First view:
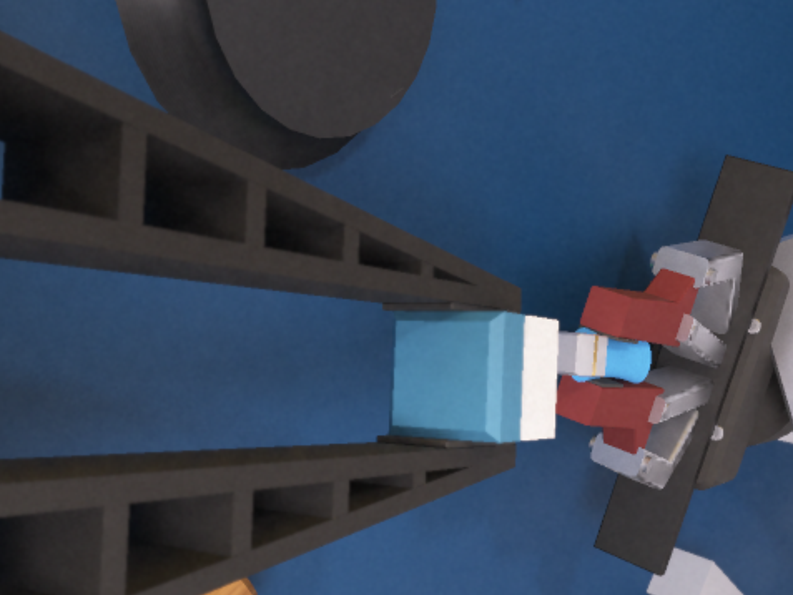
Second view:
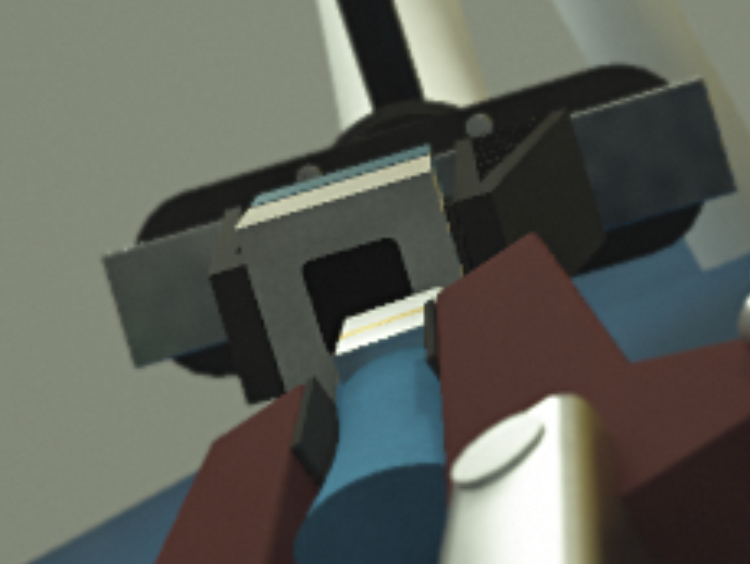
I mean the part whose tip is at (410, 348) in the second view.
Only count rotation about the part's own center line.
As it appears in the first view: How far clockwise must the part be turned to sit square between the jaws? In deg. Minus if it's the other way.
14.4

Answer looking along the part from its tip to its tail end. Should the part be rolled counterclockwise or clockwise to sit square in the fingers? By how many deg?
14.4° clockwise

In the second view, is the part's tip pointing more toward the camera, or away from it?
away

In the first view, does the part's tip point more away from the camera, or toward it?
toward

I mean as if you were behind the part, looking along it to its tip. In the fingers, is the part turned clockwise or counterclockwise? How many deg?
14.4° clockwise
